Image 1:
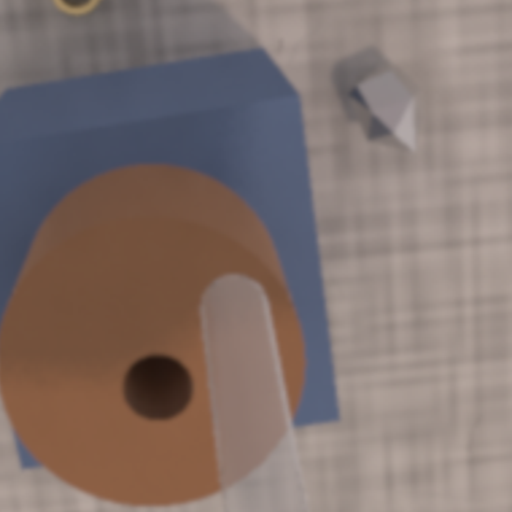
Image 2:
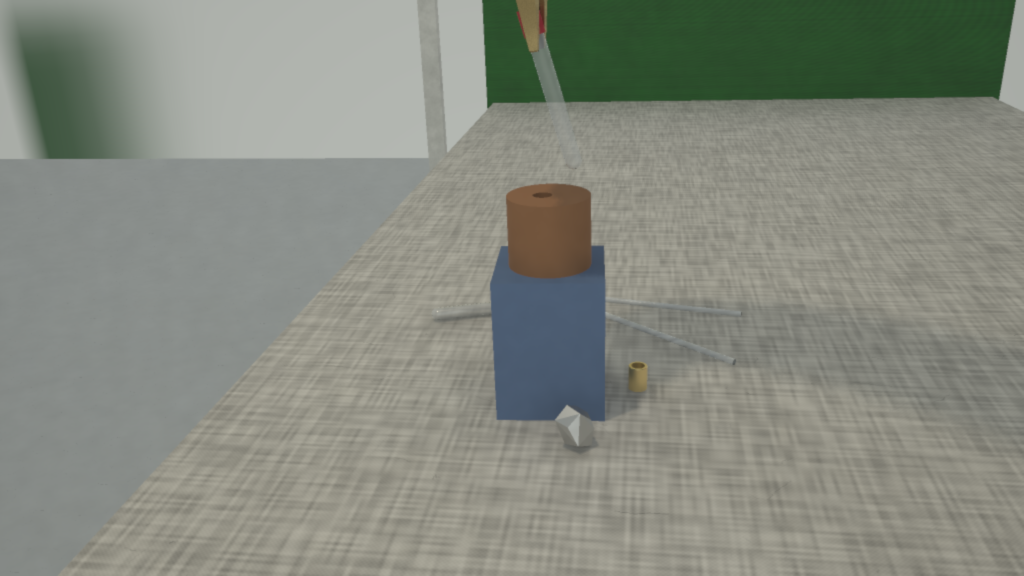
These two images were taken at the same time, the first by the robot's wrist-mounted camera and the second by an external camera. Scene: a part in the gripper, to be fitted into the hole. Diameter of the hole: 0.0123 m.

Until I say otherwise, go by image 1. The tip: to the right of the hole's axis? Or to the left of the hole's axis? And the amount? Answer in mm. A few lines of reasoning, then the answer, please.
Tip at [231, 291], hole at [158, 387]
Gap along the axis ≈ 20.1 mm
Pushed straight in, it lands at [225, 256]
Its miss has a component of 75.8 px to the right
Scale that way ≈ 5.95 px/mm
Offset = 75.8 / 5.95 = 12.7 mm
Answer: Right, 12.7 mm
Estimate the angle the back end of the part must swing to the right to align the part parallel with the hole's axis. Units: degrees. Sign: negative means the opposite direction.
-1
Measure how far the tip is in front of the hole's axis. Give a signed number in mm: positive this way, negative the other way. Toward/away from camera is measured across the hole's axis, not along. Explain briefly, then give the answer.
Image 1: tip at [231, 291], hole at [158, 387]
Image 2: tip at [575, 168], hole at [542, 195]
Let g be the gap along the axis, d the offset away from image 1's camera, and s the offset to the right in image 1
s ≈ 12.7 mm
In image 1 it looks -14.6 mm out along the axis: 0.36 g + 0.93 d - 0.08 s = -14.6
In image 2 it looks 15.0 mm out along the axis: 0.96 g + 0.04 d - 0.27 s = 15.0
Solving: g = 20.1 mm, d = -22.4 mm
Answer: 22.4
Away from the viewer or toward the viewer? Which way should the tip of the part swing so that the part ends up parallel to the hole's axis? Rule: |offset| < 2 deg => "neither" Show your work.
If it were straight, the part would be seen about 17° from end-on
It's seen about 33° from end-on
Its back end leans 33 - 17 = 16° away from the viewer, so its tip points toward the viewer
Answer: Away
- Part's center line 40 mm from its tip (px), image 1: [258, 465]
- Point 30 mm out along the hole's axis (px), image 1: [157, 460]
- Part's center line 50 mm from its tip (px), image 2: [550, 86]
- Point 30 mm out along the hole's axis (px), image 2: [541, 147]
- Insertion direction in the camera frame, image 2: [0.04, 0.93, 0.37]
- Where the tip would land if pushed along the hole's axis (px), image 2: [576, 201]
